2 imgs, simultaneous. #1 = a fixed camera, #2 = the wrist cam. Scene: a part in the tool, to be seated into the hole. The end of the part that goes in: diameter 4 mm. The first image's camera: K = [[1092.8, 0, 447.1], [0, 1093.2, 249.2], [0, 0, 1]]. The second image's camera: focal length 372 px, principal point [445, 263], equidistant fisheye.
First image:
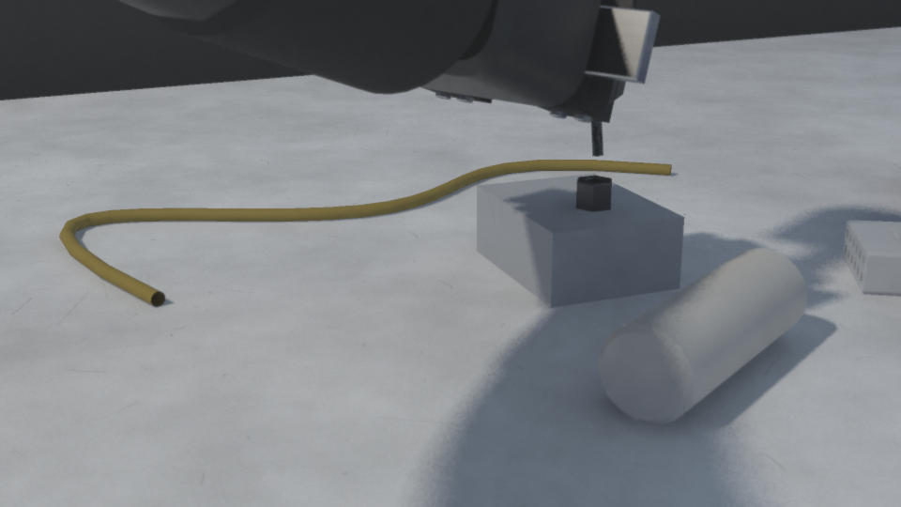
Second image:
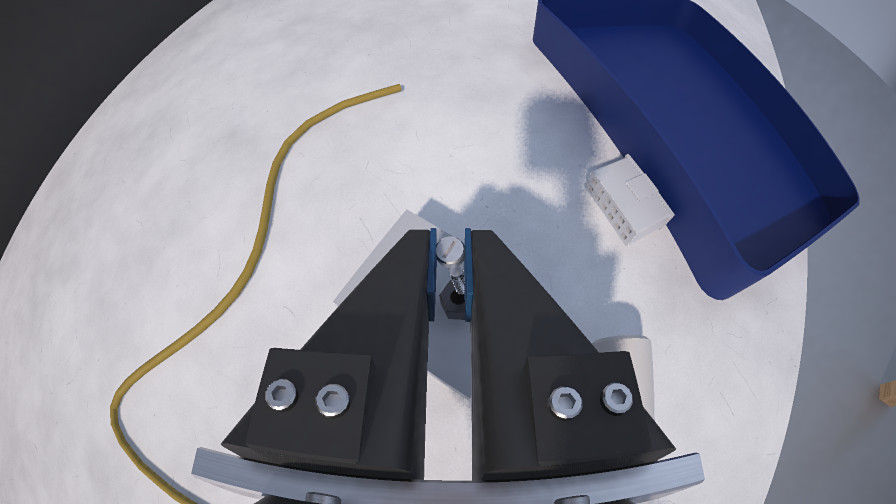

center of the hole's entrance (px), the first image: [594, 179]
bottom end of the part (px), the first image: [598, 155]
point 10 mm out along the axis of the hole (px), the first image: [595, 150]
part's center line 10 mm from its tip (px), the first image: [596, 126]
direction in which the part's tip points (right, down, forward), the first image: [0.08, 0.96, 0.26]
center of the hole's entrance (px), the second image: [458, 296]
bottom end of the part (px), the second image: [461, 289]
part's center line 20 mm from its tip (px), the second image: [454, 265]
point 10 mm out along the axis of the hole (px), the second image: [458, 286]
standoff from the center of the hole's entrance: 9 mm
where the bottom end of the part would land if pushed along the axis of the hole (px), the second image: [461, 297]
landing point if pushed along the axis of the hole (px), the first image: [597, 180]
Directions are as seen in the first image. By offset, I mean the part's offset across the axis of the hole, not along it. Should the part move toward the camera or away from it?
away
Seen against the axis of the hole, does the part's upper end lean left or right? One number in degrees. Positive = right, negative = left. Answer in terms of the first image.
-5
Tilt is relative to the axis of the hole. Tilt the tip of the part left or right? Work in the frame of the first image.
Left
